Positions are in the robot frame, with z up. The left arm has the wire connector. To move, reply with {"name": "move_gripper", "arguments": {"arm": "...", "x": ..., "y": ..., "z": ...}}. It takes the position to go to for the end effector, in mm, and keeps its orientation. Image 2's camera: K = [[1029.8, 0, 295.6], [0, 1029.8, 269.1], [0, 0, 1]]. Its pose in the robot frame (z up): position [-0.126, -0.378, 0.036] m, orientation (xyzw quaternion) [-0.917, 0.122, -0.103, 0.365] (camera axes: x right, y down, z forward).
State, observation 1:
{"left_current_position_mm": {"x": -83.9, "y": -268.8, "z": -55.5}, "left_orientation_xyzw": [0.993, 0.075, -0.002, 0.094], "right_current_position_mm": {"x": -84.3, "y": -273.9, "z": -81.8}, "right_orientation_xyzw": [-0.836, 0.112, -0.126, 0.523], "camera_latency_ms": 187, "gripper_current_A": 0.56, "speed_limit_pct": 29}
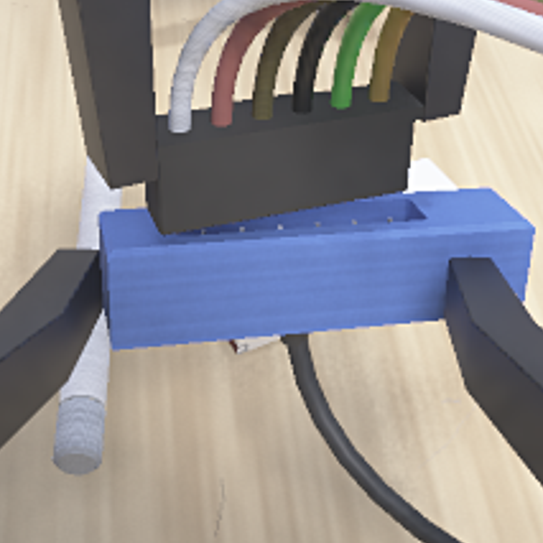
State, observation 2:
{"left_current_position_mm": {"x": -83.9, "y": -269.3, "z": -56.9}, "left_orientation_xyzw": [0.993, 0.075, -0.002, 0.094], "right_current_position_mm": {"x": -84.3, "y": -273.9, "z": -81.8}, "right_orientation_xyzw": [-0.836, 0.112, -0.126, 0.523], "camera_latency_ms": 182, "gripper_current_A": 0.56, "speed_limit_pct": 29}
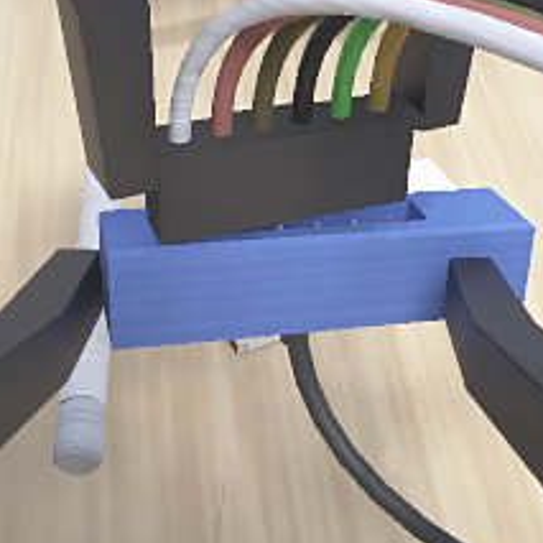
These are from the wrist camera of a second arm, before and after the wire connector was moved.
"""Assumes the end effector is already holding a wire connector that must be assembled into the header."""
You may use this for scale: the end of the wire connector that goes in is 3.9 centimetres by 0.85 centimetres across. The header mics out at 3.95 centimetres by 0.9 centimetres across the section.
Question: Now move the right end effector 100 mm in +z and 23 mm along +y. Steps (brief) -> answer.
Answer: Now at {"x": -84.3, "y": -273.9, "z": -81.8}
Move by {"x": 0.0, "y": 23.0, "z": 100.0}
x: -84.3 + 0.0 = -84.3
y: -273.9 + 23.0 = -250.9
z: -81.8 + 100.0 = 18.2
Answer: {"name": "move_gripper", "arguments": {"arm": "right", "x": -84.3, "y": -250.9, "z": 18.2}}

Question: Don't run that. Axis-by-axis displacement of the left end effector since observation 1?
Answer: {"x": 0.0, "y": -0.5, "z": -1.4}

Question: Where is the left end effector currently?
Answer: {"x": -83.9, "y": -269.3, "z": -56.9}

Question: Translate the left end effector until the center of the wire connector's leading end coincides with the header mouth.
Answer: {"name": "move_gripper", "arguments": {"arm": "left", "x": -79.9, "y": -267.8, "z": -60.6}}
